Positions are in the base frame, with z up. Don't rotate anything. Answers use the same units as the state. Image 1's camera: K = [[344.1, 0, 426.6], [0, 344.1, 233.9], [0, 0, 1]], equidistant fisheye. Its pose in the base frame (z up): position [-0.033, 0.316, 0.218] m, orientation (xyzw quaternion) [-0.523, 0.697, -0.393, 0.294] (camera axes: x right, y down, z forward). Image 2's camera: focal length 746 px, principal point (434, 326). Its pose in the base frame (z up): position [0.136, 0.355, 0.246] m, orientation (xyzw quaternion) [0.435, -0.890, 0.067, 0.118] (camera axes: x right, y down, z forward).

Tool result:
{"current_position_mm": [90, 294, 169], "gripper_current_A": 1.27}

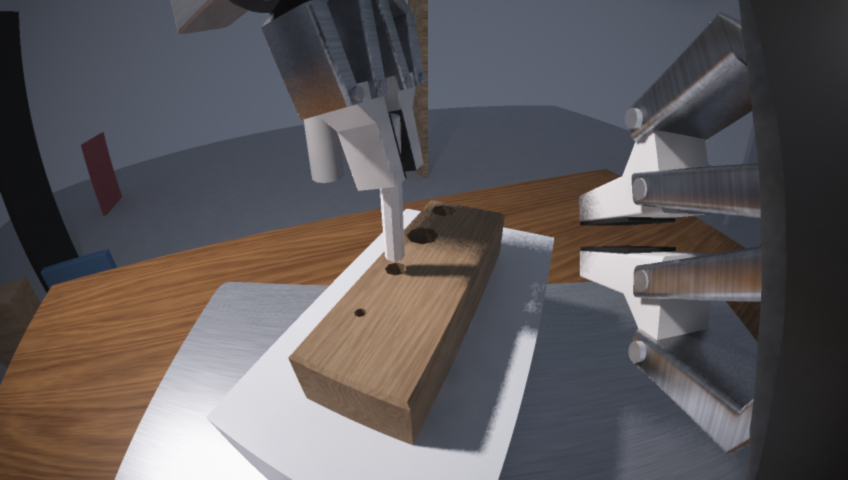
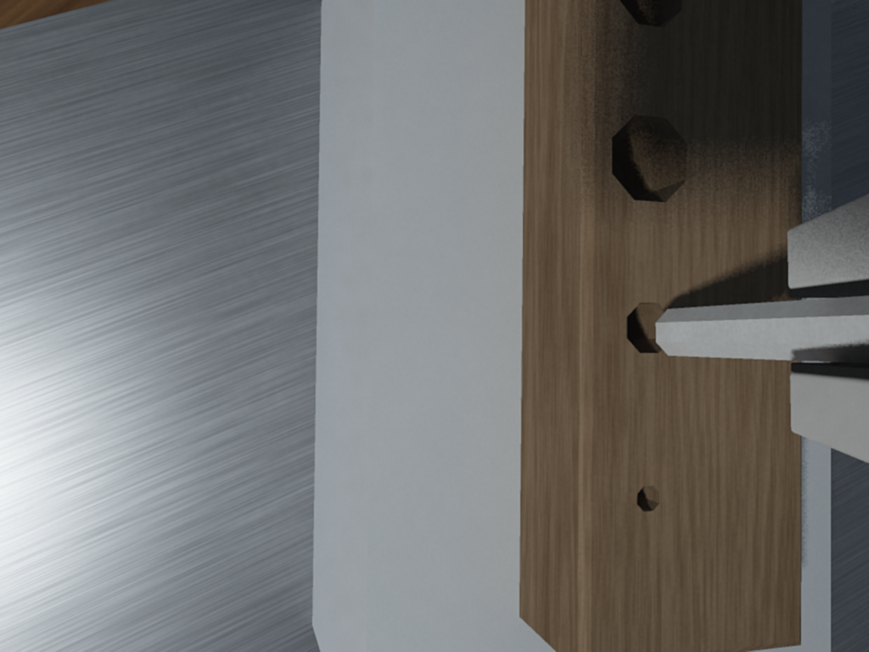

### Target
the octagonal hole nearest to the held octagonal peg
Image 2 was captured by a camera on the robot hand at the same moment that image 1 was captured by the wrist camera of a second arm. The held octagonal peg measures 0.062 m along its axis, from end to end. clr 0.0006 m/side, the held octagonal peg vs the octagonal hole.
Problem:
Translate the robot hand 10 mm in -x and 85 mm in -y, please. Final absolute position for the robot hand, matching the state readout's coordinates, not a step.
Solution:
[80, 209, 169]

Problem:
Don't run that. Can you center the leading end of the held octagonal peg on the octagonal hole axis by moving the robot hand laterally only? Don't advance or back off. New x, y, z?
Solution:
[91, 294, 169]
